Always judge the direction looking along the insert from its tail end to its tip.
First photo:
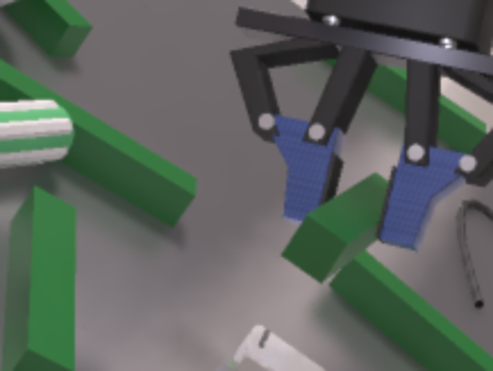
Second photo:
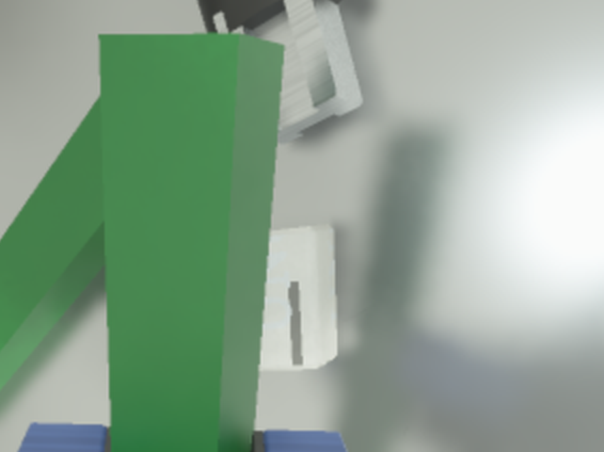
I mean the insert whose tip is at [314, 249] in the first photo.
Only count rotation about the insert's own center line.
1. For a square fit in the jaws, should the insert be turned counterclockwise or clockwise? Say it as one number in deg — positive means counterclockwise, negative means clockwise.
-23
